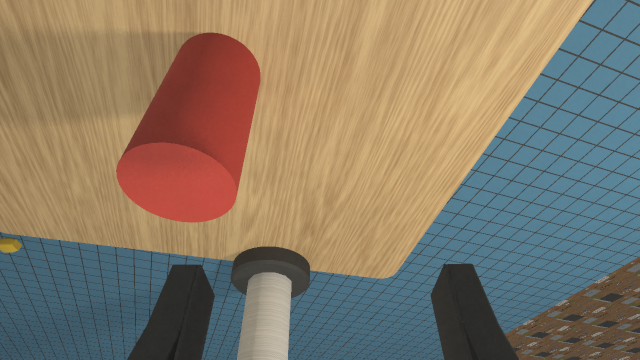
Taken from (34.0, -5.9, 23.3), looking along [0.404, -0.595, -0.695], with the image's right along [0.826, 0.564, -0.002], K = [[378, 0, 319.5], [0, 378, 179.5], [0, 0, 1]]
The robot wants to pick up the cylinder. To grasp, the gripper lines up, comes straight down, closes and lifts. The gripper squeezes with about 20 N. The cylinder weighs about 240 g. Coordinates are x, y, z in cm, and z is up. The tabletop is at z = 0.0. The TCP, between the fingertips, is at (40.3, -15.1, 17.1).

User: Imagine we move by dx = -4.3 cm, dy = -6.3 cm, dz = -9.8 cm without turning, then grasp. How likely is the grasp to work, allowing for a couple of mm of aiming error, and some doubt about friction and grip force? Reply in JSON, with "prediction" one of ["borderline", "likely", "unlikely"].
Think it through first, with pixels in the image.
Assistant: Open fingertips: (127, 146) and (260, 146)
Their height above the table: 7.3 cm
Way in: clear.
The fingers overlap it by 3.4 cm from their tips.
Width at the pads: 5.6 cm
Once gripped, the pads press on it head-on.
Weight: about 240 g
Center of mass: (202, 120), 0.3 cm horizontally from the middle of where it's gripped
The pads can hold that.
Answer: {"prediction": "likely"}

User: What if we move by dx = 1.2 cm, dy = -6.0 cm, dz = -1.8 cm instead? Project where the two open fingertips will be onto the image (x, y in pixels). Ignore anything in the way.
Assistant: (191, 306) and (350, 306)

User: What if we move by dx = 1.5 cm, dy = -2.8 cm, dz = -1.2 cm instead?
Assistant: (222, 293) and (404, 293)

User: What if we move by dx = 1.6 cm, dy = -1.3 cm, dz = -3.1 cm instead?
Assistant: (248, 236) and (424, 235)

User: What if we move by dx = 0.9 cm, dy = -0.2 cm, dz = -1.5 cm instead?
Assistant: (237, 252) and (440, 252)
